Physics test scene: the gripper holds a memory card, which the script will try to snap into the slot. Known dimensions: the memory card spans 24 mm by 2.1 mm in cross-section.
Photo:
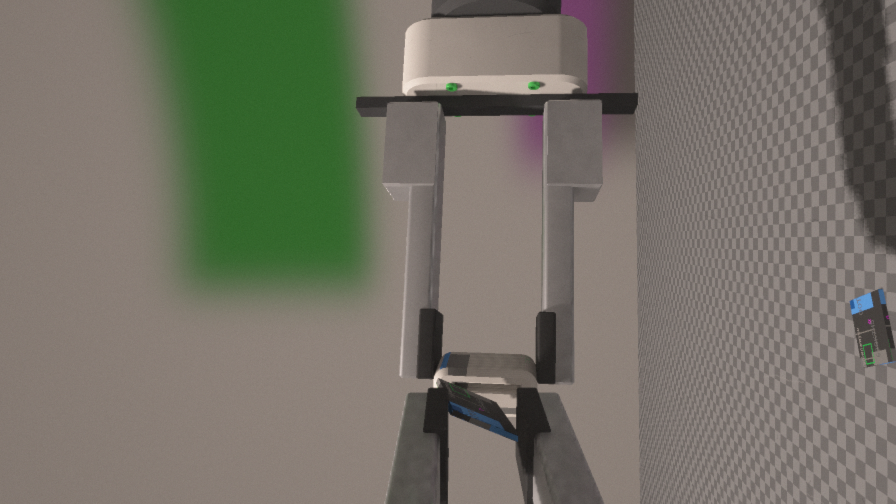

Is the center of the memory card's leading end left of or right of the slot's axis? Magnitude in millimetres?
Left, 7 mm
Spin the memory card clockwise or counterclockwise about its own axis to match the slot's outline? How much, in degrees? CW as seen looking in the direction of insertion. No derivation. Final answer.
Counterclockwise, 26°
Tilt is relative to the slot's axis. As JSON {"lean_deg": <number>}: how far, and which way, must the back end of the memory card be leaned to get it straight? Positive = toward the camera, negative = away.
{"lean_deg": -8}
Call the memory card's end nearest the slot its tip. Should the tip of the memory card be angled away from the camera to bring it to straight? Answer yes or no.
no
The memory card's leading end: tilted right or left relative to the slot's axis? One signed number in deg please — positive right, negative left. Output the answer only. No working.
-15
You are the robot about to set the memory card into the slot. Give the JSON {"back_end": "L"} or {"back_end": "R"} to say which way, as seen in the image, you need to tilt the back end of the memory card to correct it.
{"back_end": "L"}
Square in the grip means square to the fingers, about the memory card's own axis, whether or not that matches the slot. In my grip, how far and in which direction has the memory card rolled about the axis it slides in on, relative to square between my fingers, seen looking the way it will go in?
26° clockwise
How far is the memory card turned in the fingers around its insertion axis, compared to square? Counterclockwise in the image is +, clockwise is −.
-26°
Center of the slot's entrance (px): (486, 388)
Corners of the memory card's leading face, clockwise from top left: (438, 377), (496, 401), (493, 407), (435, 382)
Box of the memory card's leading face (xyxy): [435, 377, 496, 407]
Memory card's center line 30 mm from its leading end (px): (484, 423)
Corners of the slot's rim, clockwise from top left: (452, 382), (520, 385), (520, 393), (452, 390)
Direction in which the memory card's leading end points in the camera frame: [-0.17, -0.08, 0.98]
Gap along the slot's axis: 5 mm
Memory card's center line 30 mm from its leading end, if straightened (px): (457, 432)
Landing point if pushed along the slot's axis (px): (467, 387)
